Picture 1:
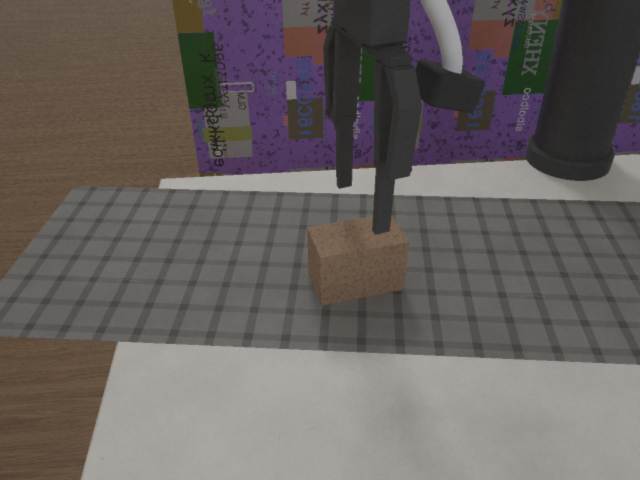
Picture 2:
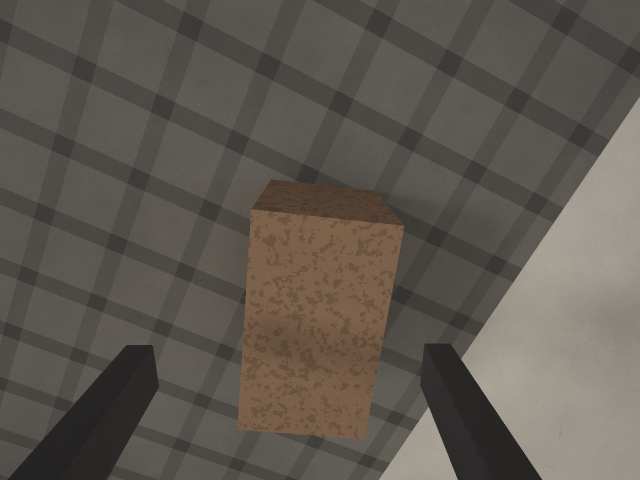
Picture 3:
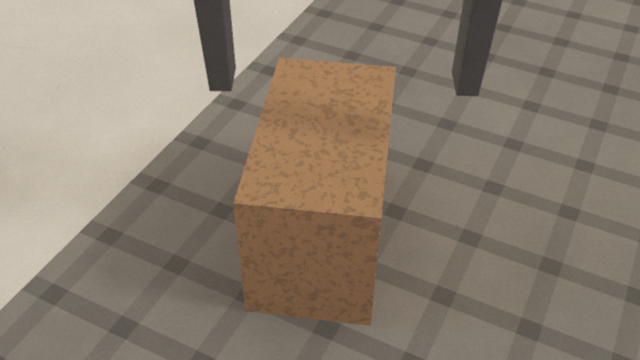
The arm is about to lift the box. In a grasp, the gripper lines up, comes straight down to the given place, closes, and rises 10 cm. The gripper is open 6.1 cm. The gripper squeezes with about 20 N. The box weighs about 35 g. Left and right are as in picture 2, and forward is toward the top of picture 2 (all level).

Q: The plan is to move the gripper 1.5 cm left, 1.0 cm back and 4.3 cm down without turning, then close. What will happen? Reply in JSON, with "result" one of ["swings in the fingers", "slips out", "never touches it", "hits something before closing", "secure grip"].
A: {"result": "hits something before closing"}
